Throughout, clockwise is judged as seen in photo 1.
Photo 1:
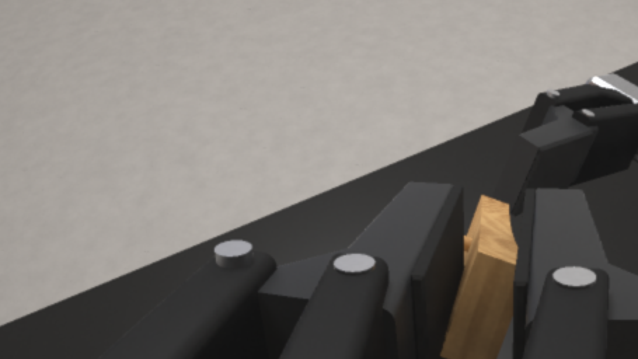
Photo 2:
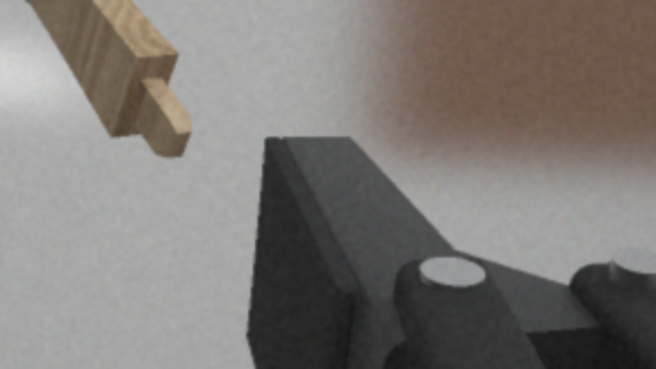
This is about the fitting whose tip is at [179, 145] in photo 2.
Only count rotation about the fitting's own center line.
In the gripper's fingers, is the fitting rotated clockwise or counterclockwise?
clockwise
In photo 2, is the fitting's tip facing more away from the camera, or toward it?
toward
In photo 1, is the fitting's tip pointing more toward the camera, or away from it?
away
